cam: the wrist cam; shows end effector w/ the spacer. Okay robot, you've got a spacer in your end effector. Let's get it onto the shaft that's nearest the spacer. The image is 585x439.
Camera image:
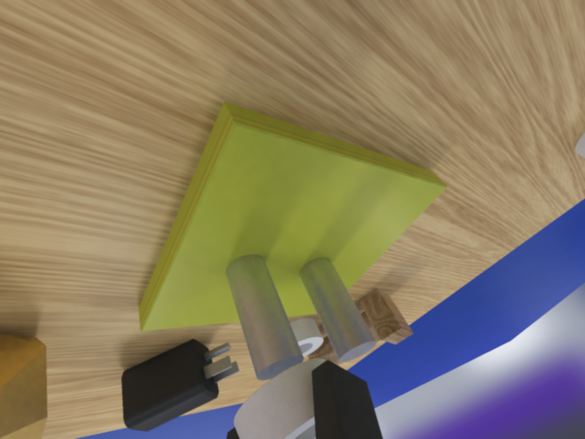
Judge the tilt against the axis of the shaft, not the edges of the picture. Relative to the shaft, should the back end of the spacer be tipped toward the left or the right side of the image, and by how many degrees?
Toward the left side, 9 degrees
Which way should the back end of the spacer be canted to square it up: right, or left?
It should be canted left.
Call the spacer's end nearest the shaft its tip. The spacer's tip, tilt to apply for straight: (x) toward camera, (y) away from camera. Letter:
x
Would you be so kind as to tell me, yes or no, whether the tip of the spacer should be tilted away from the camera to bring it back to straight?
No
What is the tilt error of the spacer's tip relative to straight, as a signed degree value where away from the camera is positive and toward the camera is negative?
+4°
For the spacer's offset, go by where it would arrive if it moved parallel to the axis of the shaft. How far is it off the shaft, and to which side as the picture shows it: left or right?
2.0 mm to the left
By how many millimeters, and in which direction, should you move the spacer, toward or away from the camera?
5.2 mm toward the camera
